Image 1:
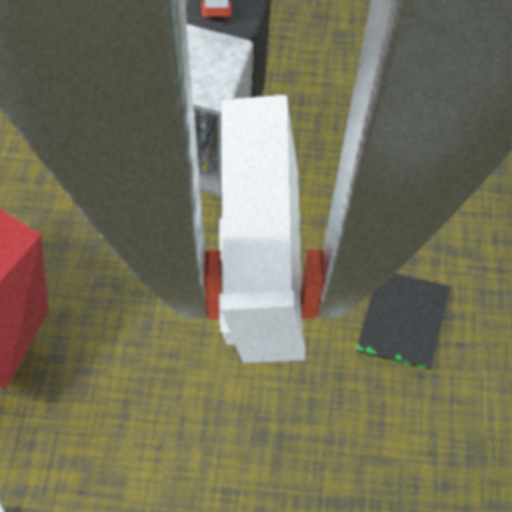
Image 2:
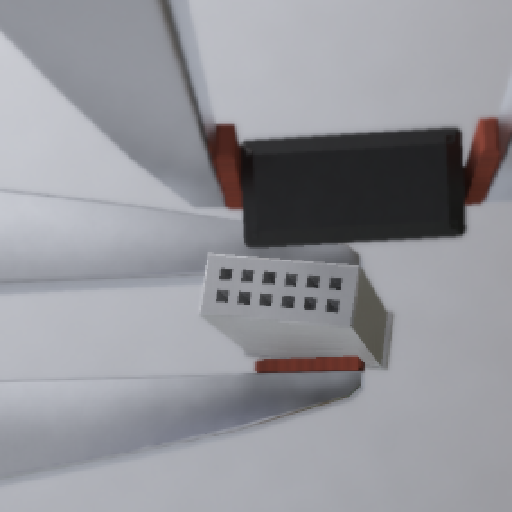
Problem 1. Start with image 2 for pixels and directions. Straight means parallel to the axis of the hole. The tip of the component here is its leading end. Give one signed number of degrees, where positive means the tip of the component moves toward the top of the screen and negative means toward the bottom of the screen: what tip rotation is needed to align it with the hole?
-17
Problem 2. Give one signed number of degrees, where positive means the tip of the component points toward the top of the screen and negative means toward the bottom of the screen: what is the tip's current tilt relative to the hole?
17
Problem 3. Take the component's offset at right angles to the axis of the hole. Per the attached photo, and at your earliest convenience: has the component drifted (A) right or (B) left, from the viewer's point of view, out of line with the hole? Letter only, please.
B
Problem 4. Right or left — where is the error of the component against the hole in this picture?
Left
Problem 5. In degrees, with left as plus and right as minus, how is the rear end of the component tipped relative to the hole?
-5°
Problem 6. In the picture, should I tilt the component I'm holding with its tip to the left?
No
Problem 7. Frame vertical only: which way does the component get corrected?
Toward the top
